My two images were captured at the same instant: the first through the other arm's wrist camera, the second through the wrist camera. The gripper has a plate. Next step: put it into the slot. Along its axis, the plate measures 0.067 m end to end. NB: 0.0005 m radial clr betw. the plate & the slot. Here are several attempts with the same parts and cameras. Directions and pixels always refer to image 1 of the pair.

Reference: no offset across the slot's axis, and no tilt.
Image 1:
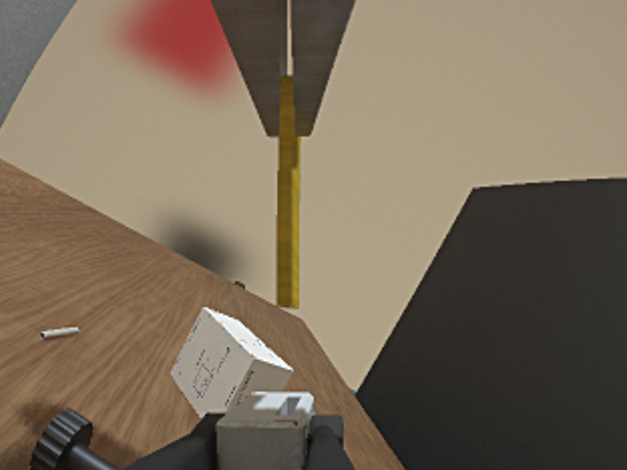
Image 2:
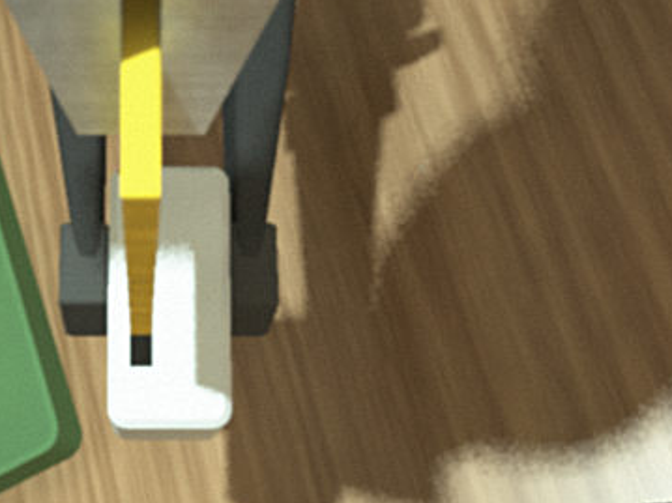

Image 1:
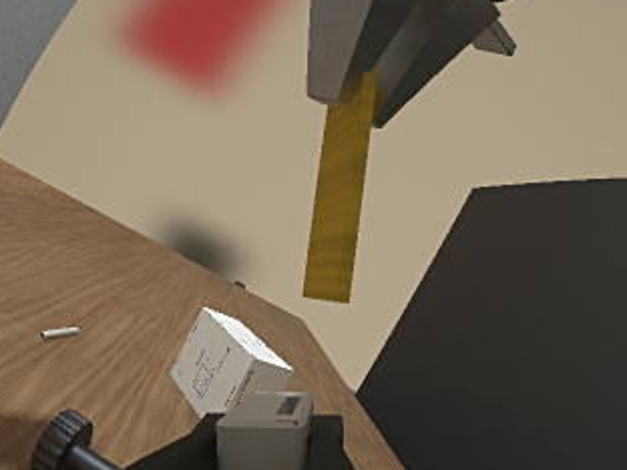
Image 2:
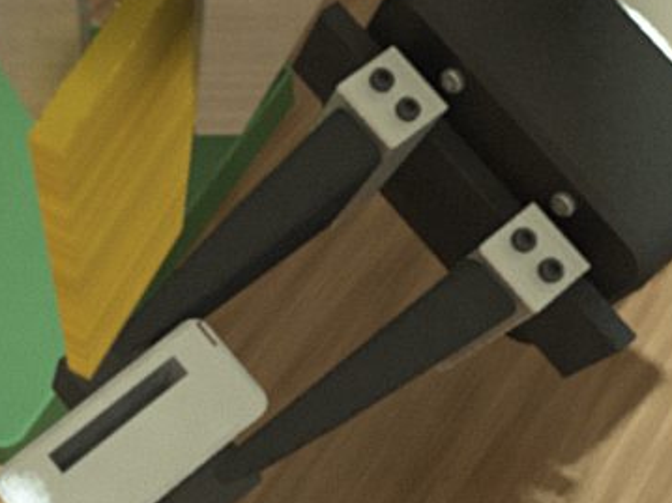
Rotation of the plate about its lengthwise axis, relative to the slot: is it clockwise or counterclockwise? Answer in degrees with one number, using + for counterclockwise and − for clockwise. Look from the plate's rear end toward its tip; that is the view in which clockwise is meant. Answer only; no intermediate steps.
21
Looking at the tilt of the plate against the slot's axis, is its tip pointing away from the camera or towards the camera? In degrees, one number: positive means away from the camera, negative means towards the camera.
3
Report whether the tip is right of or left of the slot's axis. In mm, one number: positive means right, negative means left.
9.8
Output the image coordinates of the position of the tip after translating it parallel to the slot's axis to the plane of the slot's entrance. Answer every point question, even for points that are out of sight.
(323, 410)
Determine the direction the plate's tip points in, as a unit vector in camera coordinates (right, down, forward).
[-0.12, 0.99, 0.07]

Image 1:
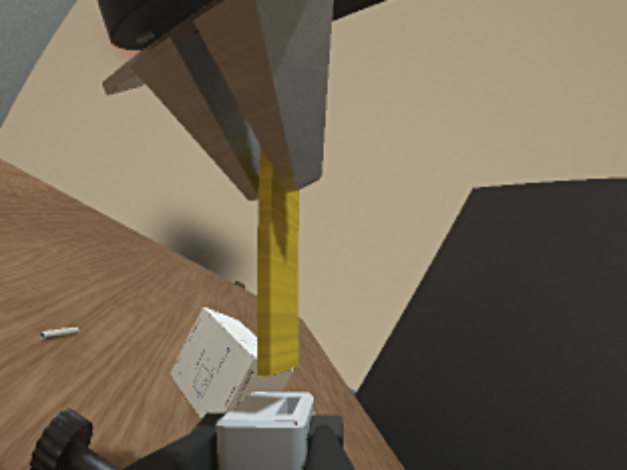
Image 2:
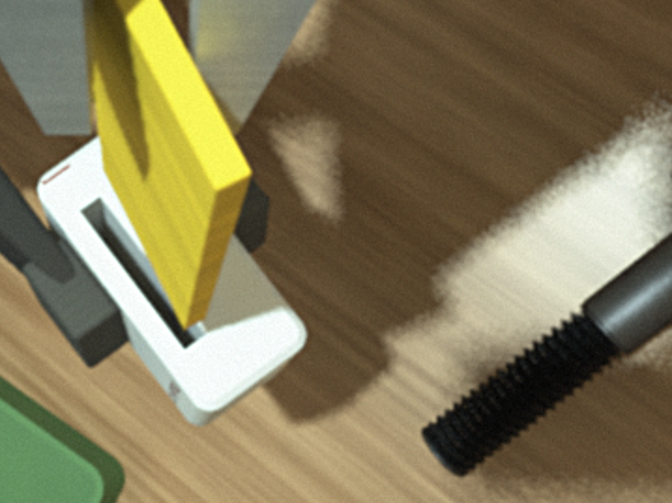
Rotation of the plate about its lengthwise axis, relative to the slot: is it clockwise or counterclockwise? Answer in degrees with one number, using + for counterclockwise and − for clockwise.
-10
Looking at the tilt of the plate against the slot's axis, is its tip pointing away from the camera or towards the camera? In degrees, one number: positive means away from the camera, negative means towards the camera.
0
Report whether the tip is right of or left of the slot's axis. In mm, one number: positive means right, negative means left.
-2.7
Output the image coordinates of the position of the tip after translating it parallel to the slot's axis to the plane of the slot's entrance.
(280, 405)
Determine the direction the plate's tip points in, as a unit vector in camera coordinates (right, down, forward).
[0.00, 1.00, 0.02]

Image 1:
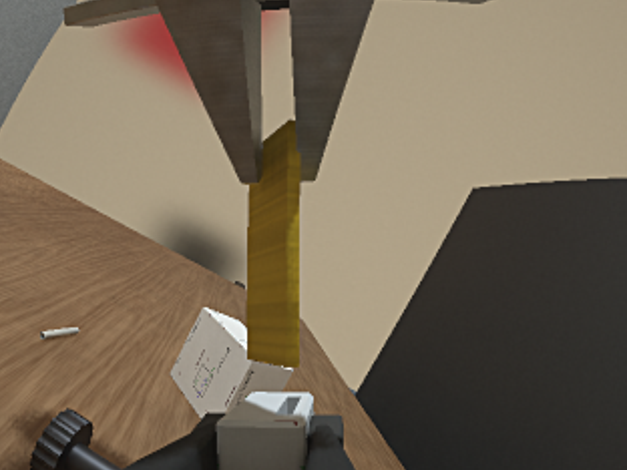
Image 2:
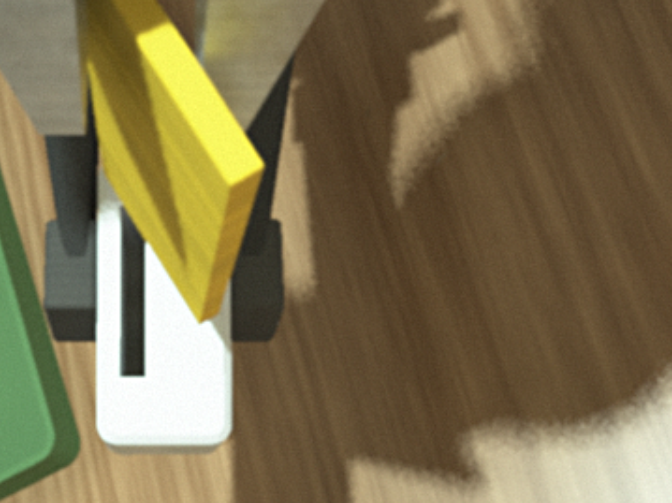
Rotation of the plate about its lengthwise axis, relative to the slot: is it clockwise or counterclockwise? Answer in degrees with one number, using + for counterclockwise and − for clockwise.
31
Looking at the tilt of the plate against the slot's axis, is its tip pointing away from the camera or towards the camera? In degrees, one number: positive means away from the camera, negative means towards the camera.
0
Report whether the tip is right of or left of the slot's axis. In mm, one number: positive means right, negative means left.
-5.3
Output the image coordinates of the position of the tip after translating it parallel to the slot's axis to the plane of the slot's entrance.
(271, 407)
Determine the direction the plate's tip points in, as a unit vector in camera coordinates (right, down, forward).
[0.00, 1.00, 0.02]

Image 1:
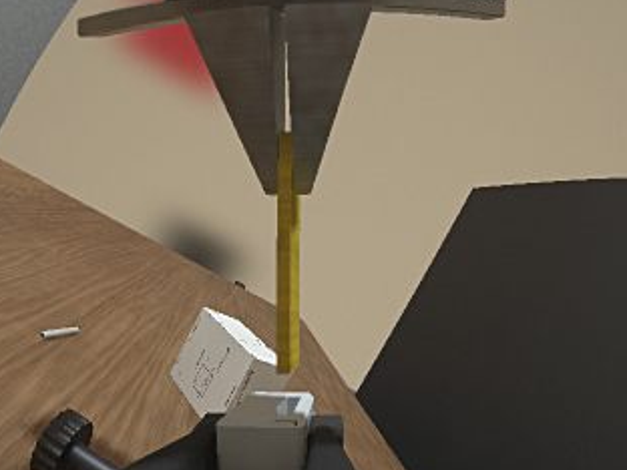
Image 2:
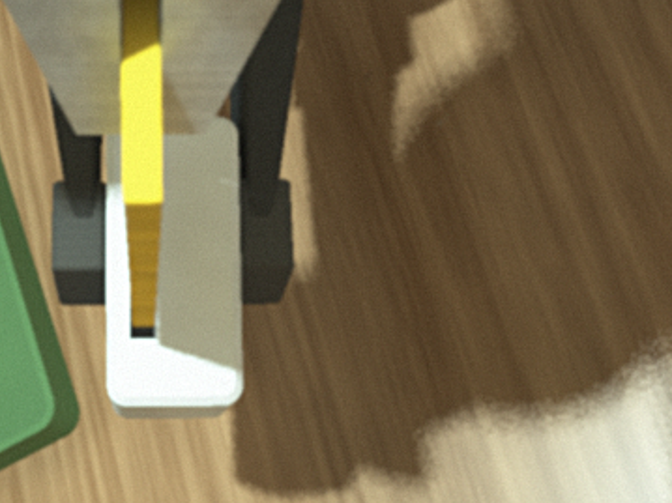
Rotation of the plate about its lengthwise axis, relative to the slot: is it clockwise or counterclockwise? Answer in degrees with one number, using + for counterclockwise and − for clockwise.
0
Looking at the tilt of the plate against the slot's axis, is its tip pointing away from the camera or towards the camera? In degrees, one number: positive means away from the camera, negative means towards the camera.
0
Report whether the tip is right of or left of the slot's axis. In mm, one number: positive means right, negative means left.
0.0
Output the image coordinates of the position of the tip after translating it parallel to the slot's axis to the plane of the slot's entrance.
(289, 404)
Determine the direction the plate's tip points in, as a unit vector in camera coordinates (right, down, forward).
[0.00, 1.00, 0.02]
